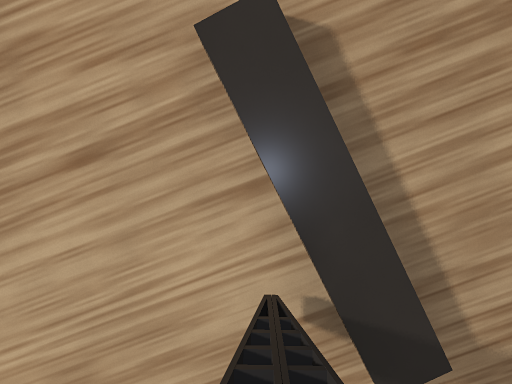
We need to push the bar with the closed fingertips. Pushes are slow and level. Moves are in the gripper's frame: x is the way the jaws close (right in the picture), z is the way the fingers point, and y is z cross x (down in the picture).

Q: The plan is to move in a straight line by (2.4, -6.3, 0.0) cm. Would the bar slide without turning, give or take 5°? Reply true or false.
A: true

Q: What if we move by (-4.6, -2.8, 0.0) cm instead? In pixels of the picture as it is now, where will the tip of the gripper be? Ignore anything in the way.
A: (189, 258)
